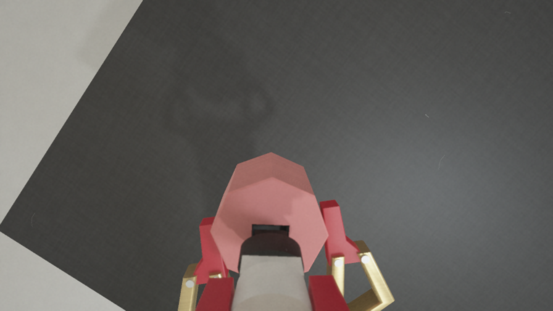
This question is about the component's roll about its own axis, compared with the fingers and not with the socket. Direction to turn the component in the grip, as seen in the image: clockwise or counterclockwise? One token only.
counterclockwise

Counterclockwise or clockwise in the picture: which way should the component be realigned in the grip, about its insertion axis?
counterclockwise

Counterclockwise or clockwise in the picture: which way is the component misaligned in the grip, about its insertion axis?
clockwise
